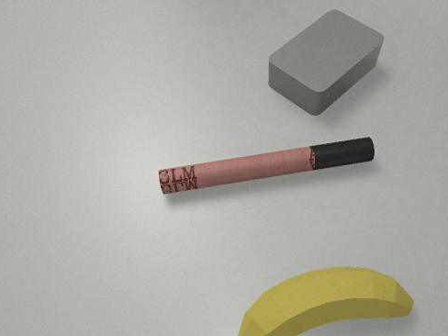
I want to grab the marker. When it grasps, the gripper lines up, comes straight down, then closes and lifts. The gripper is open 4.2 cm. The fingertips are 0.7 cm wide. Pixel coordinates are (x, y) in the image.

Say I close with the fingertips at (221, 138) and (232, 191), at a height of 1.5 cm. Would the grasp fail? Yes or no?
Yes
